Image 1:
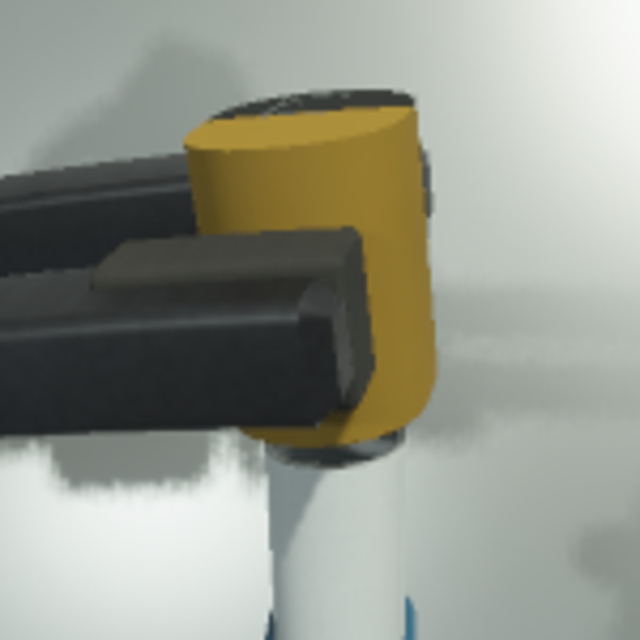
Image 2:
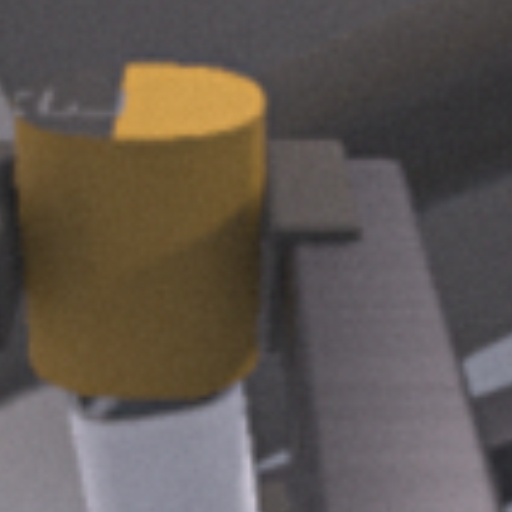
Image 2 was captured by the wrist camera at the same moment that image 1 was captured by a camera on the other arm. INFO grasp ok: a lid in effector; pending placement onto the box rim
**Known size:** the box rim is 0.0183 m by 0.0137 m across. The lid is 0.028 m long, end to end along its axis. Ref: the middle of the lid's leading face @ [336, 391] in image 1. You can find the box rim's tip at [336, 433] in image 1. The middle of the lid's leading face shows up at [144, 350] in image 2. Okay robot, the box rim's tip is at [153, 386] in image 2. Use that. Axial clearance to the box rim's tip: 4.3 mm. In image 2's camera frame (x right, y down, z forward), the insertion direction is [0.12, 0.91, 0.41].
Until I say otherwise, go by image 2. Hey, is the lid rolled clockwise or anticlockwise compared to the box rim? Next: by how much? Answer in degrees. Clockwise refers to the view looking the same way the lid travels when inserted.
Clockwise, 9.2 degrees
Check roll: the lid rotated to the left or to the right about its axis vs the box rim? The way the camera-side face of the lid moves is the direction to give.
Left
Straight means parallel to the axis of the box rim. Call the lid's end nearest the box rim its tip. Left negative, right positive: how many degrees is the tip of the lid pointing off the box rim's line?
-6.6°
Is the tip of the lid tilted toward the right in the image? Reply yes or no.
no
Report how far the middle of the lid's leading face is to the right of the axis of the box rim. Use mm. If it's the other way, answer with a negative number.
-0.3
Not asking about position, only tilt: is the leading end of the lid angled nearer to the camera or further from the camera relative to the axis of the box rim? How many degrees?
Further, 4.6 degrees
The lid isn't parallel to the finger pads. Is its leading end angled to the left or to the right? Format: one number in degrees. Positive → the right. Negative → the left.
0.0
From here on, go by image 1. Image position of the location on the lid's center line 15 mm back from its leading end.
[318, 247]
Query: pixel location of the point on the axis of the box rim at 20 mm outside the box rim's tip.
[332, 235]
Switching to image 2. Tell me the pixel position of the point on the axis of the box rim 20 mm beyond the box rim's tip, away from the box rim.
[125, 209]
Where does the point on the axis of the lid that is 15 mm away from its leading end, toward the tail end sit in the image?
[141, 219]
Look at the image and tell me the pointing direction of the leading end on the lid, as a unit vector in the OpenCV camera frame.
[0.00, 0.88, 0.47]
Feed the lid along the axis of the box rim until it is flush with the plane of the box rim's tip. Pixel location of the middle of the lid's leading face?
[150, 386]
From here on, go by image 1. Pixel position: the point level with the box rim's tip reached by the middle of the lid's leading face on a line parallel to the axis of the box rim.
[337, 432]
